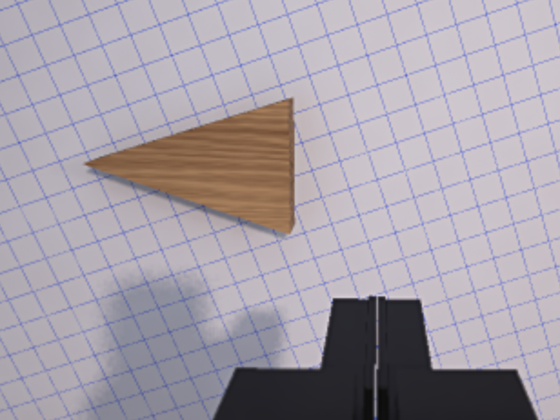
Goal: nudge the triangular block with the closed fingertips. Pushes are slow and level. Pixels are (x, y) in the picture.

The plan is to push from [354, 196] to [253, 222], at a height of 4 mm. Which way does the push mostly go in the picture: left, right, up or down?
left

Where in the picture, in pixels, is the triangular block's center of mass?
[225, 163]

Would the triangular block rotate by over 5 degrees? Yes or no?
Yes
